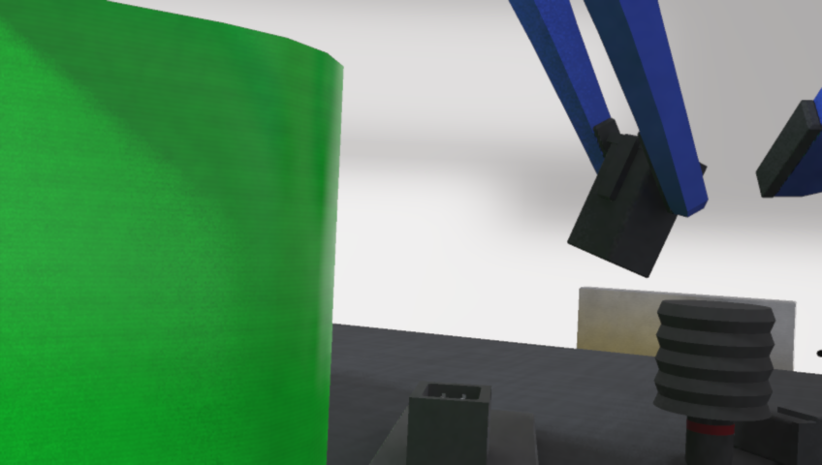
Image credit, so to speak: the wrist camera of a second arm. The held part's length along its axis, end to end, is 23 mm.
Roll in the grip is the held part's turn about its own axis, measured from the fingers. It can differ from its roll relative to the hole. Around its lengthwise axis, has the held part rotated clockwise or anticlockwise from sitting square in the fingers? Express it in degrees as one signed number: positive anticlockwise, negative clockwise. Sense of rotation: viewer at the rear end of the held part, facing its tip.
8
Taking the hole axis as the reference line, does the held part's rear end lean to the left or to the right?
Right
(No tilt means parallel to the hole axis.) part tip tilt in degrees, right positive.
-22
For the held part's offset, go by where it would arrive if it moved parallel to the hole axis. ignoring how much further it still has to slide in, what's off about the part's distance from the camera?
it's too close
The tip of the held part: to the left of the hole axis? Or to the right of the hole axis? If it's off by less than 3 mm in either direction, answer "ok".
Right
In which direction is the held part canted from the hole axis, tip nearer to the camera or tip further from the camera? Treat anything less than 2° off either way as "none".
none
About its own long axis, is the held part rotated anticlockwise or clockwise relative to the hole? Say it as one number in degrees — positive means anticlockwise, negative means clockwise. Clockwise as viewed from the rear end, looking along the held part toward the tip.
32
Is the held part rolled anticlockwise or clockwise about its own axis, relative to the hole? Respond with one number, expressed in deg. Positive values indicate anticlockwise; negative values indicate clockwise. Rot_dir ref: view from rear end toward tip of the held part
32
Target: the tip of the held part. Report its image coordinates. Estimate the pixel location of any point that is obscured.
(606, 260)
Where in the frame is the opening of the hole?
(452, 391)
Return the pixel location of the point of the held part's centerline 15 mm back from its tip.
(639, 187)
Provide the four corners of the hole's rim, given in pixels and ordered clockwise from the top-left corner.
(428, 383), (481, 386), (478, 399), (420, 395)
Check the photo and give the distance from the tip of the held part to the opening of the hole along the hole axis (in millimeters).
27.9 mm
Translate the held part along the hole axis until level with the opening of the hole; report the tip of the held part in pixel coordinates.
(599, 409)
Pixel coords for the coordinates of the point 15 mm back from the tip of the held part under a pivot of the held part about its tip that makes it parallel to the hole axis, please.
(609, 180)
